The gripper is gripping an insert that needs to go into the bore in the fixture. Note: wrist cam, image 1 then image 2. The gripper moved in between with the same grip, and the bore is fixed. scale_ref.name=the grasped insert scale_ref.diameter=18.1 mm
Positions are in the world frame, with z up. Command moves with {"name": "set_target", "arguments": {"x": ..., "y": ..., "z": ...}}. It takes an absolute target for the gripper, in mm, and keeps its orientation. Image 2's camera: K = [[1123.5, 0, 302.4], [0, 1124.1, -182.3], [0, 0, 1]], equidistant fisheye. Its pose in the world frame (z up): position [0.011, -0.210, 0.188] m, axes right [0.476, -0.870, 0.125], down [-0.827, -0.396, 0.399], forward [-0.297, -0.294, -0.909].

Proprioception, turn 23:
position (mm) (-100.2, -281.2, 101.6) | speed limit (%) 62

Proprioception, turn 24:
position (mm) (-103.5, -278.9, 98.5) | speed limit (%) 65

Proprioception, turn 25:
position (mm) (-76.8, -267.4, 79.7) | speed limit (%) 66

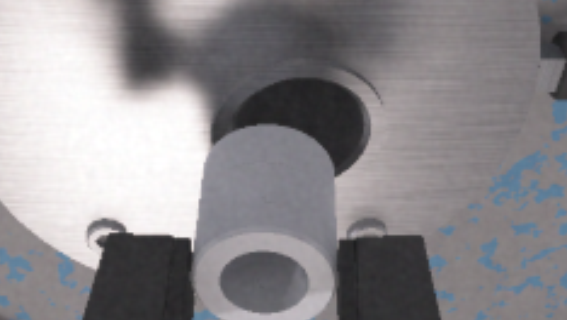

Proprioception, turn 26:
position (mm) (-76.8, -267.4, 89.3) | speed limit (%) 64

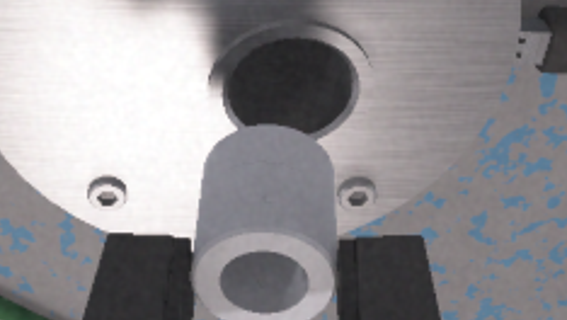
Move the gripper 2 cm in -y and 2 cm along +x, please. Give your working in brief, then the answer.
Now at (-76.8, -267.4, 89.3)
Move by (20.0, -20.0, 0.0)
x: -76.8 + 20.0 = -56.8
y: -267.4 - 20.0 = -287.4
z: 89.3 + 0.0 = 89.3
So: {"name": "set_target", "arguments": {"x": -56.8, "y": -287.4, "z": 89.3}}
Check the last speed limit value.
64%
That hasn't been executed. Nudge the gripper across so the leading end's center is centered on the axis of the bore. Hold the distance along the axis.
{"name": "set_target", "arguments": {"x": -71.1, "y": -269.7, "z": 89.3}}
